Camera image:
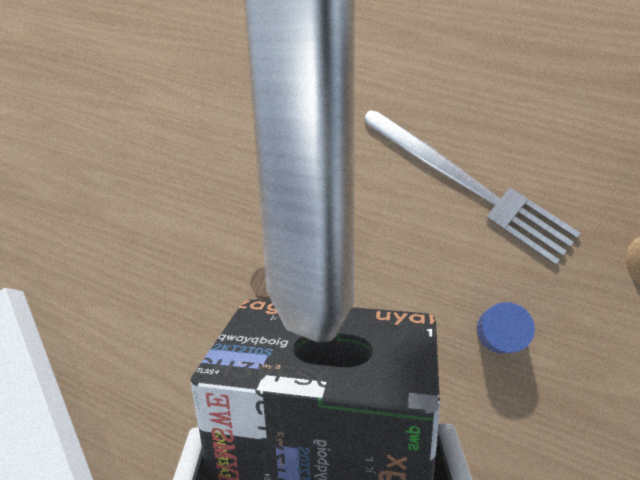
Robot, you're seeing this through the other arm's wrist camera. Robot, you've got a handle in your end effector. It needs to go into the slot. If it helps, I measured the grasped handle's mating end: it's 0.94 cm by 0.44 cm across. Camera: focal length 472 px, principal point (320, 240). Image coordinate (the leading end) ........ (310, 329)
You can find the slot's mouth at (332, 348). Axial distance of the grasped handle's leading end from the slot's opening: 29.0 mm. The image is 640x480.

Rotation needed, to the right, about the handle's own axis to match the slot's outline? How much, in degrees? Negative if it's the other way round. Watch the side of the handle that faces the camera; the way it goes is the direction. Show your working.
Across its leading end, its midline runs from (288, 321) to (333, 338)
Matched to the slot, that would run from (282, 327) to (338, 332)
So it's rolled about 24° to the left
=> 24

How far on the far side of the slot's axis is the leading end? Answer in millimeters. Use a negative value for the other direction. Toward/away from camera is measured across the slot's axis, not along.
-36.8

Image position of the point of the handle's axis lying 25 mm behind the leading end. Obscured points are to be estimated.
(299, 62)

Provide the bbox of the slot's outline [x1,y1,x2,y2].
[292, 332, 372, 367]

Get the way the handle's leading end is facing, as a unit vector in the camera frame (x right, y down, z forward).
[0.02, 0.92, 0.38]
